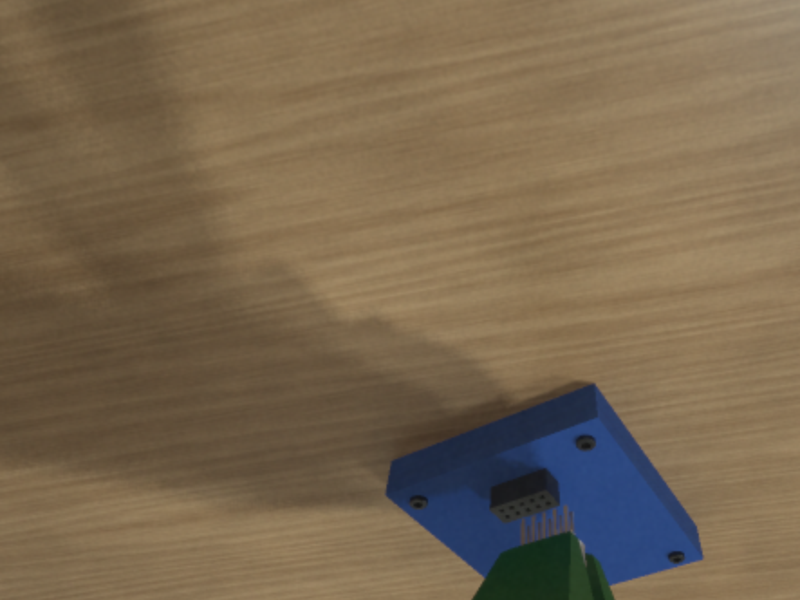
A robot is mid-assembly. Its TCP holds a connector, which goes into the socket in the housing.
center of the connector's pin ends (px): (547,516)
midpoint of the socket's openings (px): (524,507)
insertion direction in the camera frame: [-0.02, -0.66, 0.75]
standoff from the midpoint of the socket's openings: 3.6 mm
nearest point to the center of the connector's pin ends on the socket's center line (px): (524,521)
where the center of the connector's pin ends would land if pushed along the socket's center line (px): (547,501)
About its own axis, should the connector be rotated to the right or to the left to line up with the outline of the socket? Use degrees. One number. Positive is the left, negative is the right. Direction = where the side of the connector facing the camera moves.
0
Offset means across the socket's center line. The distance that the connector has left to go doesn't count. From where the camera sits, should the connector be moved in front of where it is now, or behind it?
behind
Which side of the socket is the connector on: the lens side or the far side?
the lens side
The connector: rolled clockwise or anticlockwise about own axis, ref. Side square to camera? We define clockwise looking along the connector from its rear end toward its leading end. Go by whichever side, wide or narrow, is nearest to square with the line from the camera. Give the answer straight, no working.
anticlockwise
